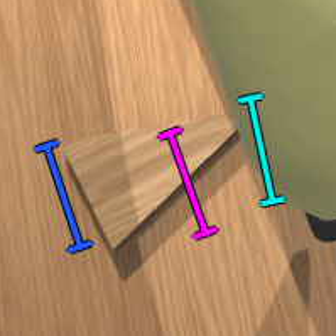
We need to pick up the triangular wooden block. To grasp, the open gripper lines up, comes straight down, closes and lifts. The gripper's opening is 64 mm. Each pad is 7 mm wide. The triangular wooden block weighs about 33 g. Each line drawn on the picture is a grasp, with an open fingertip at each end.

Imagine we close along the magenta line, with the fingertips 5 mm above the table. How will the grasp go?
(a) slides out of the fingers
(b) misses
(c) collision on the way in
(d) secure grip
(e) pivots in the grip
c
